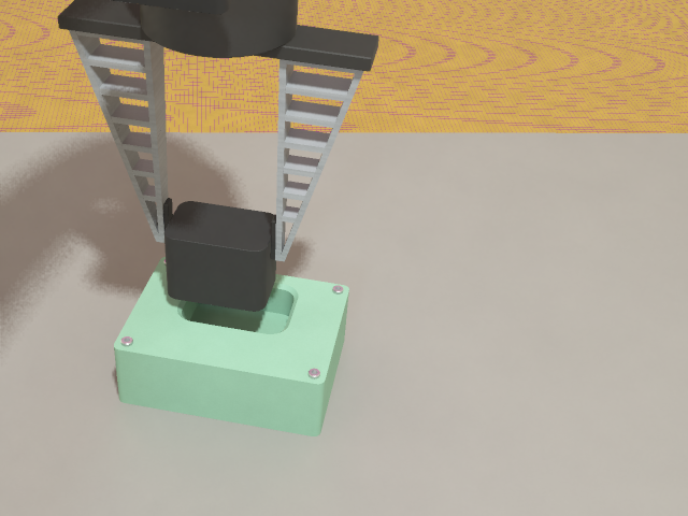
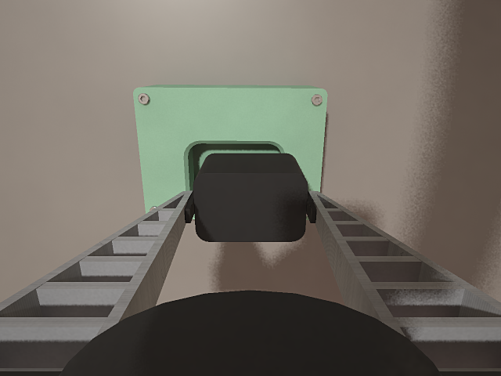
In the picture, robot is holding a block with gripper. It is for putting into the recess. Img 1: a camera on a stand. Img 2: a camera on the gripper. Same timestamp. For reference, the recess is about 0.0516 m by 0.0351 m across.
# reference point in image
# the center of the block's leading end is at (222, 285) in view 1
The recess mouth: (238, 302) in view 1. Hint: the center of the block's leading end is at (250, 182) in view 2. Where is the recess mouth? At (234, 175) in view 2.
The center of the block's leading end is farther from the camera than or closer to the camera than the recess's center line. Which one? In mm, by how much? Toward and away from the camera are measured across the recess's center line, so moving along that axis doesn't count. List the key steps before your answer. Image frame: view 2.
View 2: leading end at (250, 182), recess at (234, 175)
View 1: leading end at (222, 285), recess at (238, 302)
Let g be the gap along the axis, d the offset away from view 2's camera, and s the offset to the right in view 2
s ≈ 8.6 mm
In view 2 it looks 2.4 mm out along the axis: 0.3 g + 0.95 d - 0.07 s = 2.4
In view 1 it looks 8.4 mm out along the axis: 0.77 g + 0.61 d + 0.21 s = 8.4
Solving: g = 8.1 mm, d = 0.6 mm
Answer: farther, 0.6 mm
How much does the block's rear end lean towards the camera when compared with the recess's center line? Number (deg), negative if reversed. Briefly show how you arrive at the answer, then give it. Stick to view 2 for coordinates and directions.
Leading end at (250, 182)
30 mm back along its center line: (250, 203)
If it were straight, that would be at (250, 203)
The difference has a component of 0.0 px closer to the camera
At about 2.07 px/mm, that's 0.0 / 2.07 = 0.0 mm
Its rear end leans asin(0.0 / 30) = 0° that way
Answer: 0
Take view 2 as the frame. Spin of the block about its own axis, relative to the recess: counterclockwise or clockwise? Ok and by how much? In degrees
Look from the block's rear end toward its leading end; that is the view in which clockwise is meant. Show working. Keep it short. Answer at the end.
Across its leading end, its midline runs from (204, 182) to (296, 182)
Matched to the recess, that would run from (204, 182) to (296, 182)
So it's rolled about 0°
Answer: 0°
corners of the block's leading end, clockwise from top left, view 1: (184, 258), (278, 273), (263, 313), (164, 297)
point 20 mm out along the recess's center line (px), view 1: (238, 270)
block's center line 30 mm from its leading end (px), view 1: (221, 235)
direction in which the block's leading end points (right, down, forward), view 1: [-0.07, 0.80, 0.60]
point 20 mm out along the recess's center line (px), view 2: (233, 187)
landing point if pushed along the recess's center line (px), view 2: (250, 178)
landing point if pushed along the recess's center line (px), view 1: (222, 297)
